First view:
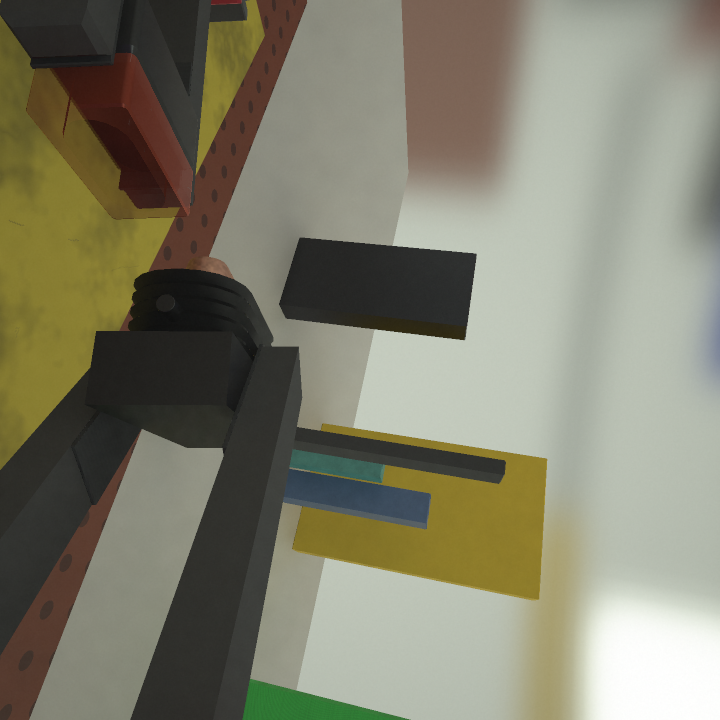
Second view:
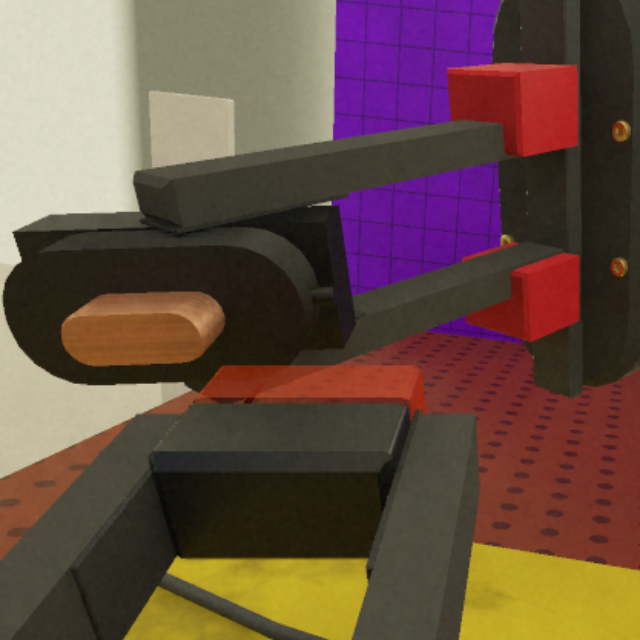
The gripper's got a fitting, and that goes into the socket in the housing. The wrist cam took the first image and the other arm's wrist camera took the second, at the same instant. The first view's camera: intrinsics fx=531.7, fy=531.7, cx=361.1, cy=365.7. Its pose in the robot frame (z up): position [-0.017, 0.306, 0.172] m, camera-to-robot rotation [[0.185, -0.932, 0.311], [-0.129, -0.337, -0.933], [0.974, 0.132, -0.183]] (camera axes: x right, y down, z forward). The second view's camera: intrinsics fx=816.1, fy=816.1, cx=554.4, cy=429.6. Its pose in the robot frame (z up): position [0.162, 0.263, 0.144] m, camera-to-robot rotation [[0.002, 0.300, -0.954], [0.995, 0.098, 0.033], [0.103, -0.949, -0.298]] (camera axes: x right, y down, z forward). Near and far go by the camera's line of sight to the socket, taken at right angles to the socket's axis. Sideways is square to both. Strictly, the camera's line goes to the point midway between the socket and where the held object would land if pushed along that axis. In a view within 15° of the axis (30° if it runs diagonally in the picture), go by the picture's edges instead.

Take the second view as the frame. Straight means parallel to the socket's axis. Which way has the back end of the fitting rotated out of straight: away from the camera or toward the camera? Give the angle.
Away from the camera, 3°

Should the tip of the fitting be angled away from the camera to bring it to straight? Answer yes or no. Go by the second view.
yes
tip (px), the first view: (216, 278)
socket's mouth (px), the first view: (118, 171)
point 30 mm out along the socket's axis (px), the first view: (96, 318)
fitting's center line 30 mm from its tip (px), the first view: (204, 401)
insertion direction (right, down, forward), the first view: [-0.03, -0.95, 0.32]
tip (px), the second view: (131, 339)
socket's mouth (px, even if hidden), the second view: (327, 413)
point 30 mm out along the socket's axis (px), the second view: (366, 337)
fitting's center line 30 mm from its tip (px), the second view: (197, 281)
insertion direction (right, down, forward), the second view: [0.00, 0.49, -0.87]
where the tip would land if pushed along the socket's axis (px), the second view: (113, 356)
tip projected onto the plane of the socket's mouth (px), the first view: (217, 255)

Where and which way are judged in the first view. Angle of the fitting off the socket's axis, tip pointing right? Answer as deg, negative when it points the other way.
+1

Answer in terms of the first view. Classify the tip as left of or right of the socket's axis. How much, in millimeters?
right, 21.1 mm
